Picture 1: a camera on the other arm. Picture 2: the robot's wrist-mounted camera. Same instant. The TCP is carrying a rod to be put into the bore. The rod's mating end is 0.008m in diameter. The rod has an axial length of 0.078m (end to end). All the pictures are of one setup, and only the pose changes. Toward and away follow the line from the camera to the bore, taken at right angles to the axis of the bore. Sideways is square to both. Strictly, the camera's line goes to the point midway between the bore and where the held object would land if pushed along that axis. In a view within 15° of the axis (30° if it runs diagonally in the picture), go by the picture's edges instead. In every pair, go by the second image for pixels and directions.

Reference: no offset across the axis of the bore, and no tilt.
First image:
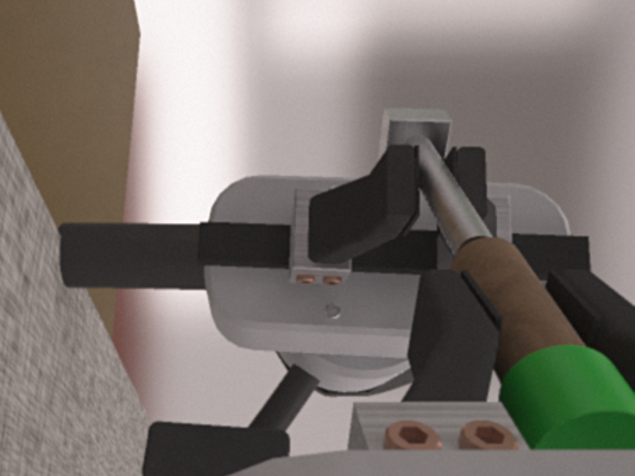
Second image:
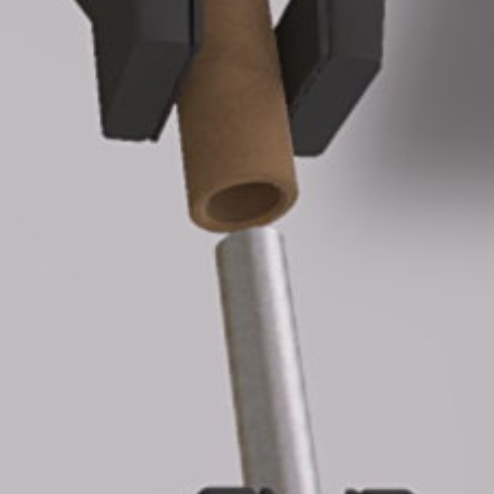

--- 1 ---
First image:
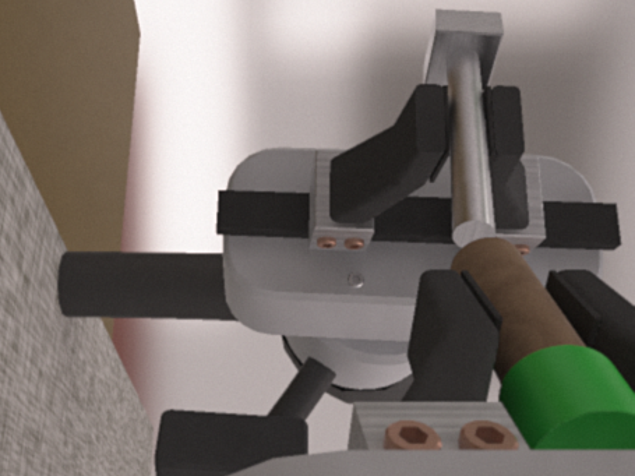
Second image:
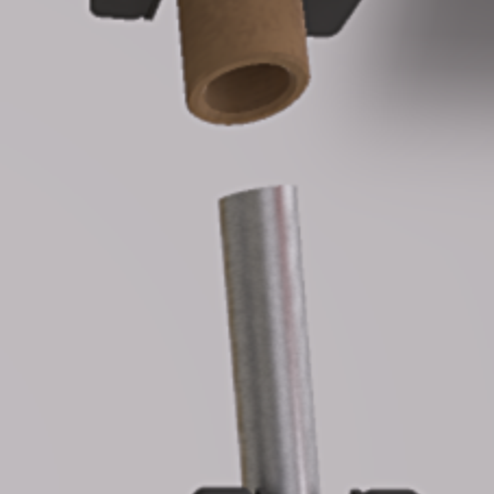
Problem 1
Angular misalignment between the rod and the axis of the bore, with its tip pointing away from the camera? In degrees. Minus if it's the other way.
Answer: -20
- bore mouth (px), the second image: (247, 93)
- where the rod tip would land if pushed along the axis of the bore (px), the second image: (246, 100)
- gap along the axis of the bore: 11.6 mm
